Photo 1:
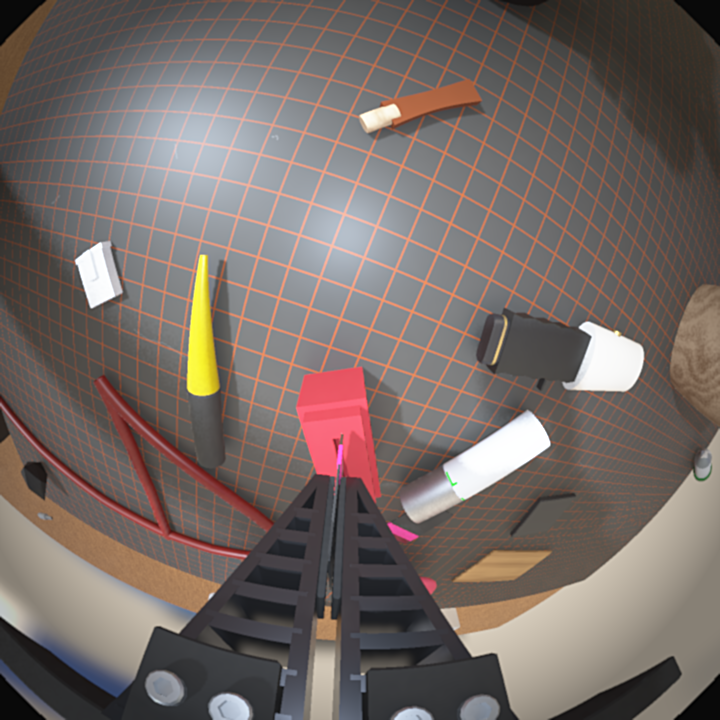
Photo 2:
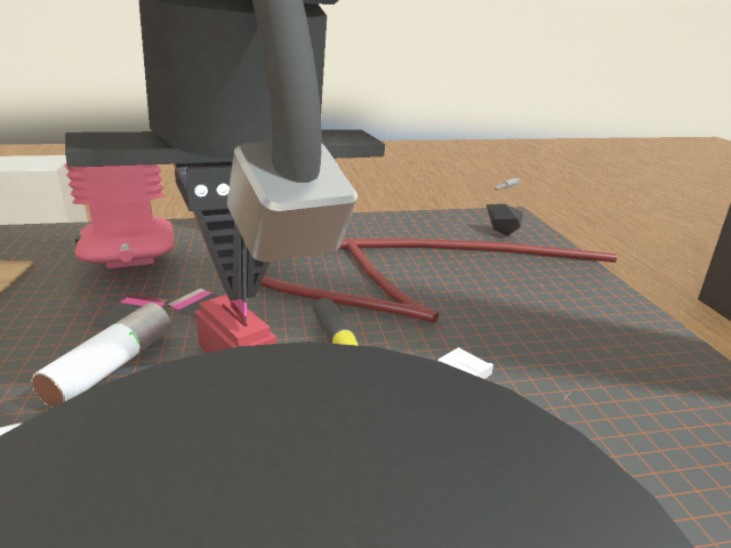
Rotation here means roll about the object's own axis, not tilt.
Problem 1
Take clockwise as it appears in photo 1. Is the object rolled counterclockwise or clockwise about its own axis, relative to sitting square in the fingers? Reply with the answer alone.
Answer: counterclockwise
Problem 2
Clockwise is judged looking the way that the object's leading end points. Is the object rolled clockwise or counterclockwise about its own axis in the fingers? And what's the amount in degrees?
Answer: counterclockwise, 2.0°
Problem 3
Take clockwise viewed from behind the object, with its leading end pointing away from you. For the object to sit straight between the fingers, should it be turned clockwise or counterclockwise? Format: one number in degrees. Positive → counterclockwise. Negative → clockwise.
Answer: -2.0
